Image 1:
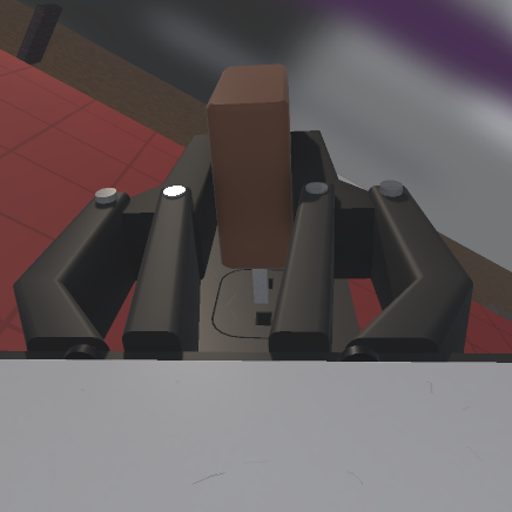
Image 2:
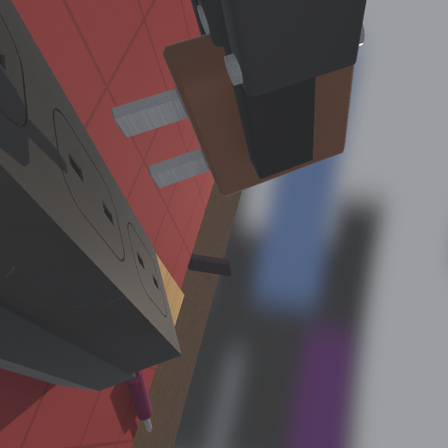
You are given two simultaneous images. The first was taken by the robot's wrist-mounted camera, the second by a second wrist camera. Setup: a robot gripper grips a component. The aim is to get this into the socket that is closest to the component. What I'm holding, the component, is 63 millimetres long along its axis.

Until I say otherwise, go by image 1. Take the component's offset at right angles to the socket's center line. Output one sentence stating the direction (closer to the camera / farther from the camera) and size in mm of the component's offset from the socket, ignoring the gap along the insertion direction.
The component is 10.8 mm closer to the camera.
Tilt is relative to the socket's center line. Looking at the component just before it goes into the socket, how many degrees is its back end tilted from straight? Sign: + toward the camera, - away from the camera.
+7°
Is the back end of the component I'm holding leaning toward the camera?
Yes.
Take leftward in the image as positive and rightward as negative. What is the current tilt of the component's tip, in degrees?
-3°
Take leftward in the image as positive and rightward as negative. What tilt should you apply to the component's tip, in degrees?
3°
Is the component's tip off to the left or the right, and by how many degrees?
The right, 3°
